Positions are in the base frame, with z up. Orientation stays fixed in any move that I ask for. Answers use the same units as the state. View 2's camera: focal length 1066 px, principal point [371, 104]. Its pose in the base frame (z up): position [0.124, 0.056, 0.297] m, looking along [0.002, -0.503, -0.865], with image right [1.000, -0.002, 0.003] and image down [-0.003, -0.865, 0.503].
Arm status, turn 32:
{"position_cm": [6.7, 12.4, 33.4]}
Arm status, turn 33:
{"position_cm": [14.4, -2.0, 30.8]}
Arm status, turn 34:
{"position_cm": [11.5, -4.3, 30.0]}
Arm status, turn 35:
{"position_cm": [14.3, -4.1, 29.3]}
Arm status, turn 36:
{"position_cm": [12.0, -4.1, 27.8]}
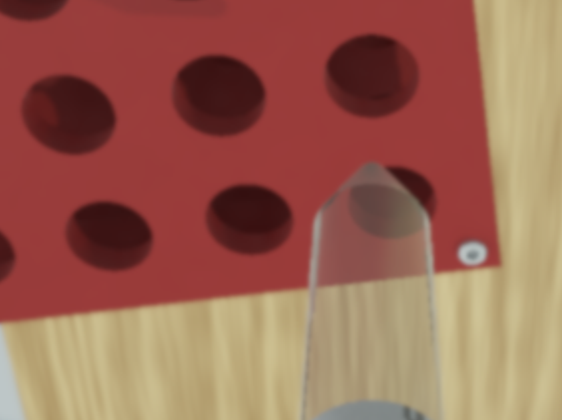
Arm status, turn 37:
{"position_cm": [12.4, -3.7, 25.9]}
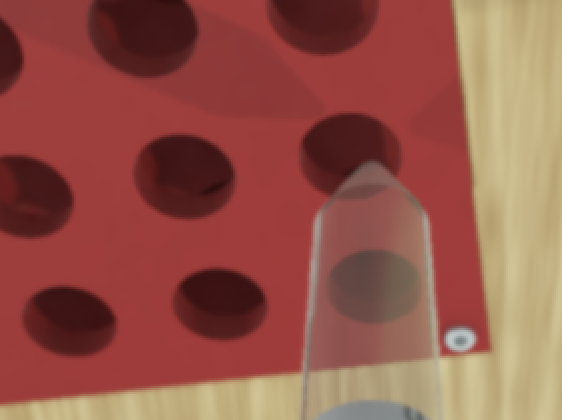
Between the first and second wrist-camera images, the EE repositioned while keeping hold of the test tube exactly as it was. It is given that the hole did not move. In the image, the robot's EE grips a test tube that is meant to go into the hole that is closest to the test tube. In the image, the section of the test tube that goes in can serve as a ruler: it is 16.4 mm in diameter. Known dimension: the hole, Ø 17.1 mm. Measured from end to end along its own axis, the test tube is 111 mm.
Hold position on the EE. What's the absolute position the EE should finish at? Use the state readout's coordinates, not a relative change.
[12.4, -3.7, 25.9]
